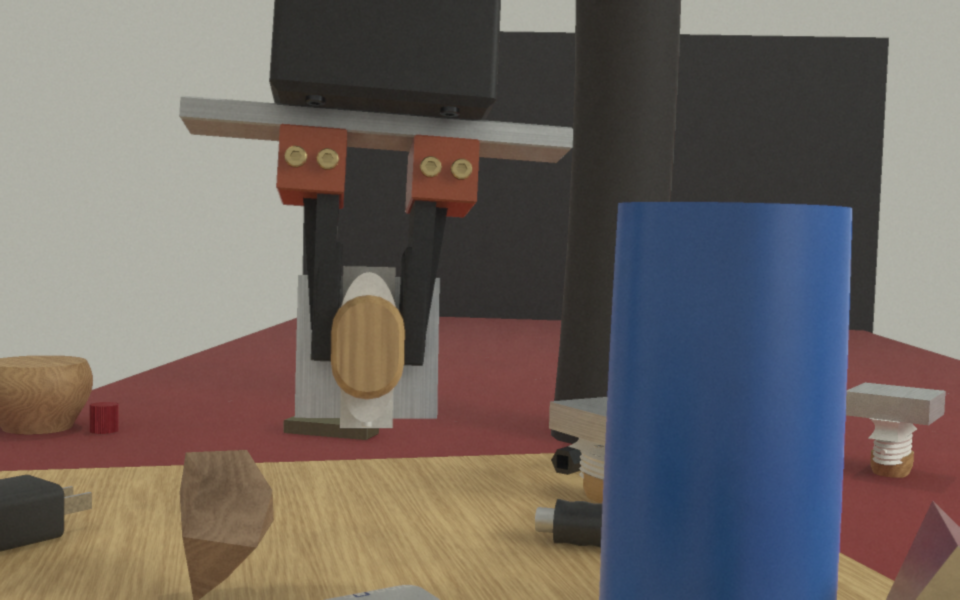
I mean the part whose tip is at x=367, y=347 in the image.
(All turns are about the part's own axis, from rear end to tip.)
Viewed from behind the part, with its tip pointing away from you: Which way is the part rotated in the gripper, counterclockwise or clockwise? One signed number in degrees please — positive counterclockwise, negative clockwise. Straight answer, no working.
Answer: -2
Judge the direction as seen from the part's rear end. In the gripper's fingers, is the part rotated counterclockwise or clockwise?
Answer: clockwise
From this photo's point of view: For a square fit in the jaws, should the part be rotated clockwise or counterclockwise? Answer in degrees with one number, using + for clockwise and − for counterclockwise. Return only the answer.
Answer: 2
